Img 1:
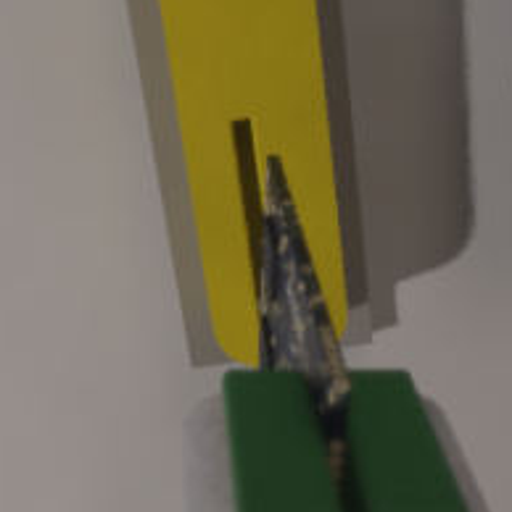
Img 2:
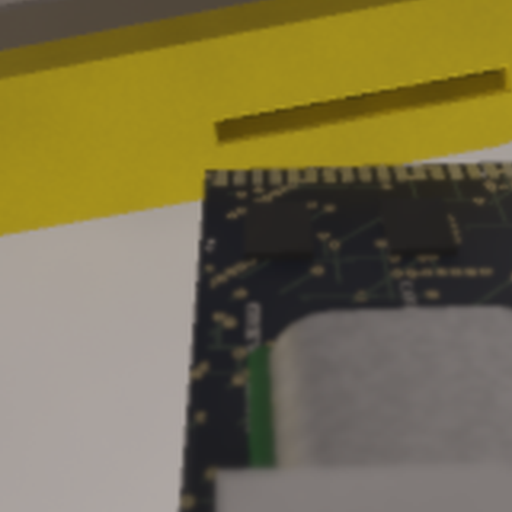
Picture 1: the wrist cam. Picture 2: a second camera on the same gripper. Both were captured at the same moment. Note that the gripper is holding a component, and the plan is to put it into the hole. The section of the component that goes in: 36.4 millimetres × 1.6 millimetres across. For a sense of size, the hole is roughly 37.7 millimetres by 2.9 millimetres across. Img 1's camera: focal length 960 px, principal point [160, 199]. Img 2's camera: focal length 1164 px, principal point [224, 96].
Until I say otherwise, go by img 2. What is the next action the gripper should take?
Turn the component 9° anticlockwise, as seen from its rear end. Move the component 1.2 mm to the right. Then slide it straight in.

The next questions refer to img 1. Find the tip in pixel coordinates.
[267, 278]

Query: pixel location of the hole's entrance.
[257, 233]

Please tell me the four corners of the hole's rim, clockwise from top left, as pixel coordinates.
[231, 121], [251, 118], [280, 335], [262, 338]

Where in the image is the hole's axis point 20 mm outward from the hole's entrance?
[270, 292]

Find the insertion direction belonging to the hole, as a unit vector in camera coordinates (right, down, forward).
[0.00, -0.38, 0.93]

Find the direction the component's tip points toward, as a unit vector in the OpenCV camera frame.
[0.01, -0.36, 0.93]

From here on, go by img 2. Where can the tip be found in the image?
[365, 171]

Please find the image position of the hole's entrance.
[360, 106]

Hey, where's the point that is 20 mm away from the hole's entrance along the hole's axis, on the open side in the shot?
[377, 176]

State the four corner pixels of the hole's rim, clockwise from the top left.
[213, 122], [506, 68], [509, 89], [217, 142]

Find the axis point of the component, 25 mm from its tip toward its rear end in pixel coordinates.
[389, 292]

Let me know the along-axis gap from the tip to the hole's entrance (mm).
17.9 mm

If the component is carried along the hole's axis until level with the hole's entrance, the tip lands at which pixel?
[350, 108]

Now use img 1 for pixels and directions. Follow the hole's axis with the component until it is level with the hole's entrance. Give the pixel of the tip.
[255, 226]
